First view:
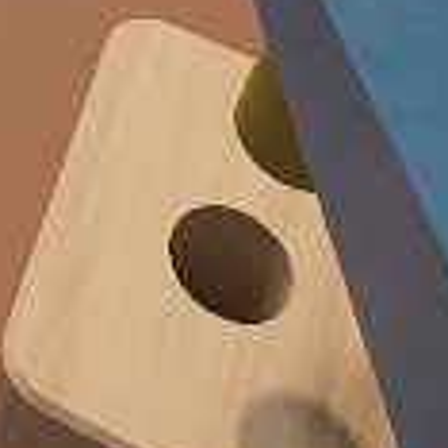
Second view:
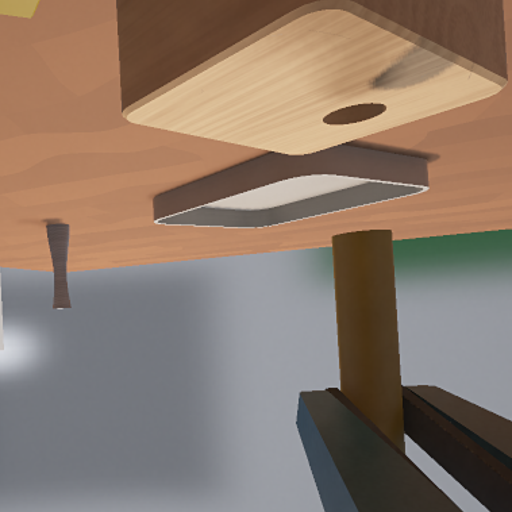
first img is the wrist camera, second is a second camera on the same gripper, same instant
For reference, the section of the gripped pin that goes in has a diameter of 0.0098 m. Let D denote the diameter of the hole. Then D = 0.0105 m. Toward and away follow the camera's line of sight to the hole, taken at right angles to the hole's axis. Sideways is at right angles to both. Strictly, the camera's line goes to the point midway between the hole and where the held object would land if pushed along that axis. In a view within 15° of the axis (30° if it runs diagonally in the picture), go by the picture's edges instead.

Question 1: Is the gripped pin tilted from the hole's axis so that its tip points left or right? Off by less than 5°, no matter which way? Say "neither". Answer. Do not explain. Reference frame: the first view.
neither
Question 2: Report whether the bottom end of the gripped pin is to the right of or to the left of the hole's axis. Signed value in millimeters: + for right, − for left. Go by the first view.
0
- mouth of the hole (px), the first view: x=230, y=262
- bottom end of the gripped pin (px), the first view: x=299, y=133
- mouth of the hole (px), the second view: x=353, y=114
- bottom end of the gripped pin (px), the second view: x=361, y=233
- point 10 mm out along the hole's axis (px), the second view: x=357, y=168
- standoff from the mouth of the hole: 22 mm
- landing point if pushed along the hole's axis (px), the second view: x=354, y=114
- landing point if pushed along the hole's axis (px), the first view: x=231, y=263
